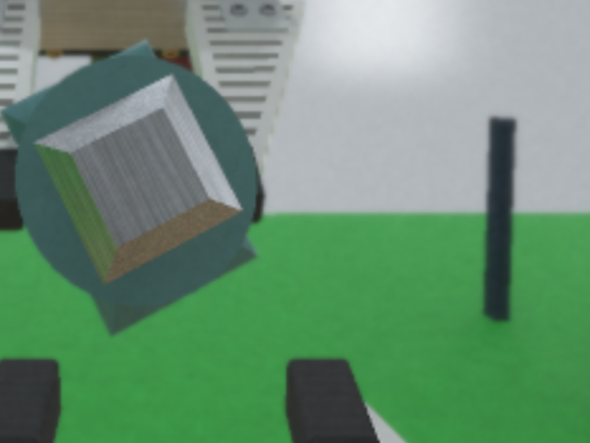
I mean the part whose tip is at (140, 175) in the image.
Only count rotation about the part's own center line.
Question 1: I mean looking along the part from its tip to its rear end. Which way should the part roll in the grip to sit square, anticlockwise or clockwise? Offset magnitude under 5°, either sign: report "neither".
Clockwise
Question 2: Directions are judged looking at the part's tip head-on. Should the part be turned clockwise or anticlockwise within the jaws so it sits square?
Clockwise
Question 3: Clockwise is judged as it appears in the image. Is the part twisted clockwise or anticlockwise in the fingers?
Anticlockwise
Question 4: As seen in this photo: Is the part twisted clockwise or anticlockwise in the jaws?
Anticlockwise
